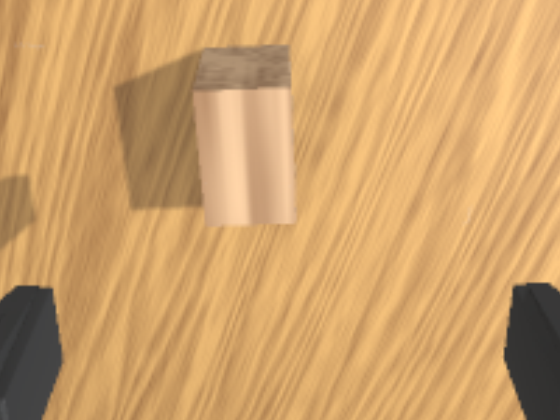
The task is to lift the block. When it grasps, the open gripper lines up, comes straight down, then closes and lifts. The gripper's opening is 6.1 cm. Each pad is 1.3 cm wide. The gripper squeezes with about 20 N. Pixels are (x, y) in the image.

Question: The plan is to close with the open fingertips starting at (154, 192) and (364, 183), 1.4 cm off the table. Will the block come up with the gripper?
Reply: Yes
